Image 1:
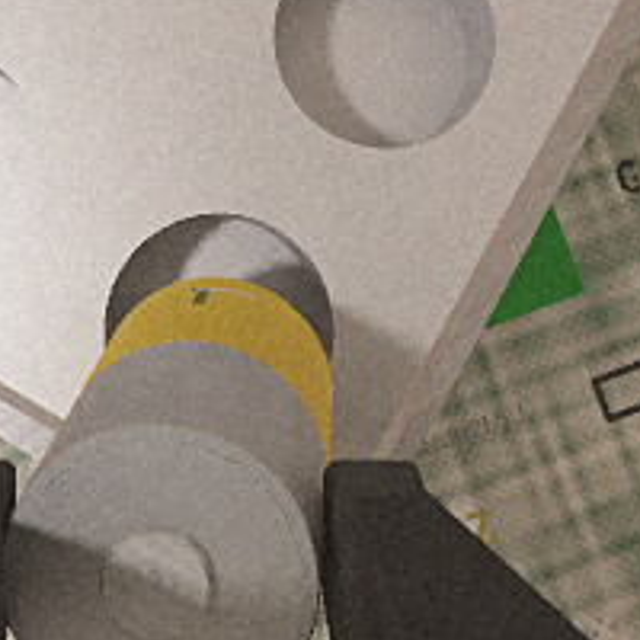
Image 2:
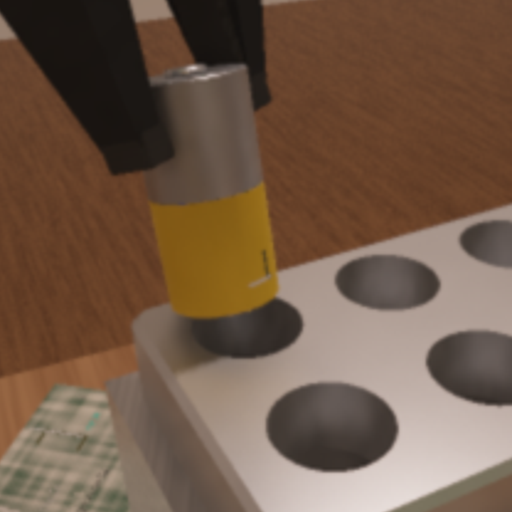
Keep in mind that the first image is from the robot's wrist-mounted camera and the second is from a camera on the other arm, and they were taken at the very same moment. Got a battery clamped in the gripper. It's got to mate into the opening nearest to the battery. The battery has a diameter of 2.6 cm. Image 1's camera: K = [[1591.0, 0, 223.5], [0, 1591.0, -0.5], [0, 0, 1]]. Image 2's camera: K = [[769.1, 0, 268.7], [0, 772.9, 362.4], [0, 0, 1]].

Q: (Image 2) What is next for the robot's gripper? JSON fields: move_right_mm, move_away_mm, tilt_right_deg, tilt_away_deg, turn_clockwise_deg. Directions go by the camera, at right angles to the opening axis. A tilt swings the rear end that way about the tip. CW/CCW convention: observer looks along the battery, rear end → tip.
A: {"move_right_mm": 4.9, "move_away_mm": -4.3, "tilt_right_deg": 6, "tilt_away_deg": -13, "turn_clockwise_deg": 0}
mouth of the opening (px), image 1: (219, 329)
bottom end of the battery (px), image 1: (215, 390)
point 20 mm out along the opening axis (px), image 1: (224, 338)
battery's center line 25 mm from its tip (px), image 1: (191, 471)
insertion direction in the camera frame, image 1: [-0.03, 0.16, 0.99]
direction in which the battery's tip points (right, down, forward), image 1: [0.09, -0.06, 0.99]
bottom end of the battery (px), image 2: (225, 297)
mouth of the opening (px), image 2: (247, 324)
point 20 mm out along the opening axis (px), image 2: (243, 249)
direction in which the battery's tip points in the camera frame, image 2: [0.14, 0.90, 0.42]
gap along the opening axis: 5 mm
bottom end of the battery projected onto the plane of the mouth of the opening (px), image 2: (226, 315)
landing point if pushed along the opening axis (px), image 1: (214, 387)
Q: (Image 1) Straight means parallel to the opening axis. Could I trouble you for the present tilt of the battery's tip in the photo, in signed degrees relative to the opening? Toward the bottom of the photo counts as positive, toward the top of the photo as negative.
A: -13°
